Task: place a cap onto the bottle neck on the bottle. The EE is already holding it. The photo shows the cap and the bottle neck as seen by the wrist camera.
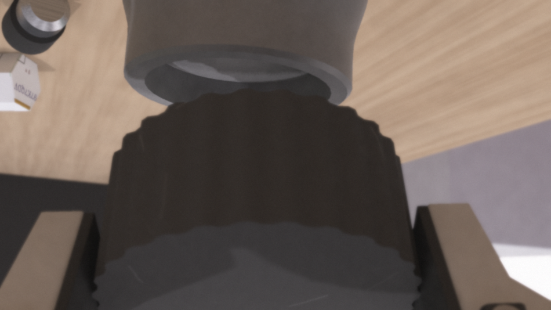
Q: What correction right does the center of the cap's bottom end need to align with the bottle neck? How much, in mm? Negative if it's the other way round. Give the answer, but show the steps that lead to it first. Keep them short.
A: Leading end at [256, 184], bottle neck at [238, 90]
Gap along the axis ≈ 22.8 mm
Pushed straight on, it lands at [262, 79]
Its miss has a component of 23.7 px right
Scale that way ≈ 4.52 px/mm
Offset = 23.7 / 4.52 = 5.2 mm
Answer: -5.2
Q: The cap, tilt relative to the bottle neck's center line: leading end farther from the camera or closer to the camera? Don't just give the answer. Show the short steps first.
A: If it were straight, the cap would be seen about 81° from end-on
It's seen about 57° from end-on
Its rear end leans 81 - 57 = 24° closer to the camera, so its leading end points farther from the camera
Answer: farther
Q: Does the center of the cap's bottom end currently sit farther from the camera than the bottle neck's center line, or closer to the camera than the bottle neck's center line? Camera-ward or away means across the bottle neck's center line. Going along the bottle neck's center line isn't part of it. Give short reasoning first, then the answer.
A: Leading end at [256, 184], bottle neck at [238, 90]
Gap along the axis ≈ 22.8 mm
Pushed straight on, it lands at [262, 79]
Its miss has a component of 13.1 px closer to the camera
Scale that way ≈ 1.4 px/mm
Offset = 13.1 / 1.4 = 9.4 mm
Answer: closer
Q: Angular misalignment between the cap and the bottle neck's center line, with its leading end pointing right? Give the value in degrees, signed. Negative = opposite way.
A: -3
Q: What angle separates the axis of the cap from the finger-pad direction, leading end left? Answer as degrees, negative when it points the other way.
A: 0
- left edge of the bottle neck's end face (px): [129, 83]
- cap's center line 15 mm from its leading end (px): [257, 249]
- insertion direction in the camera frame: [0.05, -0.98, 0.20]
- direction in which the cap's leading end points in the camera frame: [-0.03, -0.81, 0.59]
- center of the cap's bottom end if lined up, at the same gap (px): [231, 189]
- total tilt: 25°
